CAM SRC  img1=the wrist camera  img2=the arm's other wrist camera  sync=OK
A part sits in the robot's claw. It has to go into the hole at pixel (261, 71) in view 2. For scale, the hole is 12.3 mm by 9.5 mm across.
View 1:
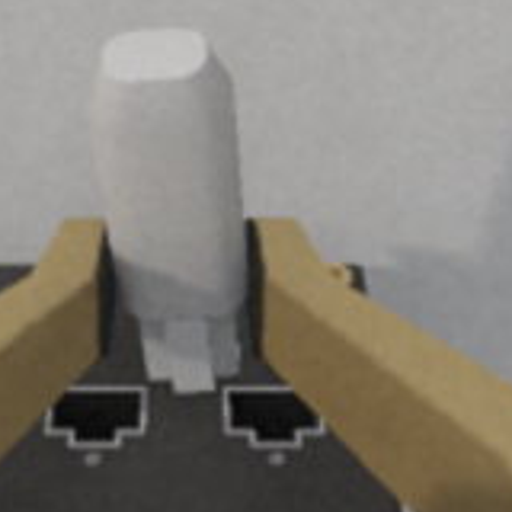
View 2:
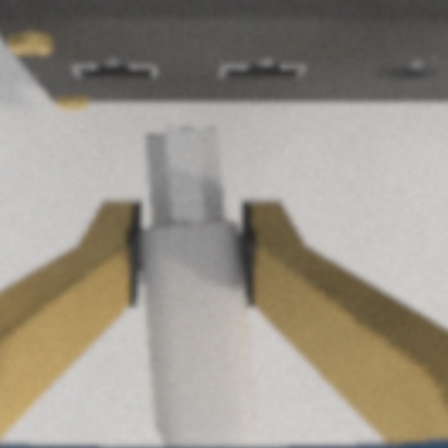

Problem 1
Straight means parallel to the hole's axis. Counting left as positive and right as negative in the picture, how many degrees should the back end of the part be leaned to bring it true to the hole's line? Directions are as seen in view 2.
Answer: 5°

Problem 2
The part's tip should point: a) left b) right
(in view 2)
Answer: b

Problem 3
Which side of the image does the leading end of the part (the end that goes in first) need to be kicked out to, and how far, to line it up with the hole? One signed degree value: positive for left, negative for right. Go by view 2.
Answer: -5°

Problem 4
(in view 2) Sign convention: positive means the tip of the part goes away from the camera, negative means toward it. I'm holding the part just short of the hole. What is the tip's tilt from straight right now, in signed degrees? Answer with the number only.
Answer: 7

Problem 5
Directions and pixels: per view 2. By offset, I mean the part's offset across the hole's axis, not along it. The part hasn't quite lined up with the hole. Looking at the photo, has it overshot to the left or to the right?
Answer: It has overshot to the left.
